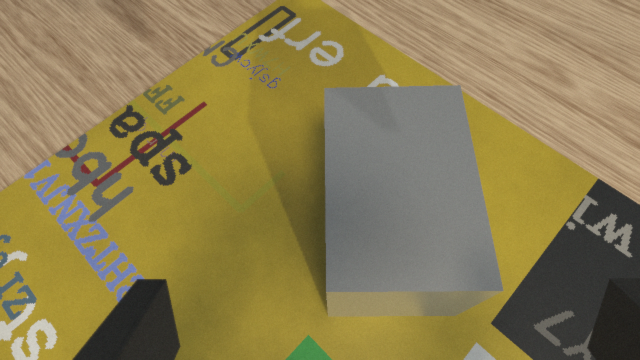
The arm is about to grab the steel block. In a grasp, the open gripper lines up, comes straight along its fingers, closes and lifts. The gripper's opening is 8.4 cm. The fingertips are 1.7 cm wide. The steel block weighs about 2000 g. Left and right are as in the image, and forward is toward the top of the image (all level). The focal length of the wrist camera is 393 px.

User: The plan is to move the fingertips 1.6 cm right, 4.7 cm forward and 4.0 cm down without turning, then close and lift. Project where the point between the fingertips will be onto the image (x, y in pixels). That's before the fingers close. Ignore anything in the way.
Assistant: (406, 188)

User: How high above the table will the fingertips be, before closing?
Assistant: 6.0 cm

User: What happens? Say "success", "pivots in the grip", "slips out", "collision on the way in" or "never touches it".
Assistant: slips out
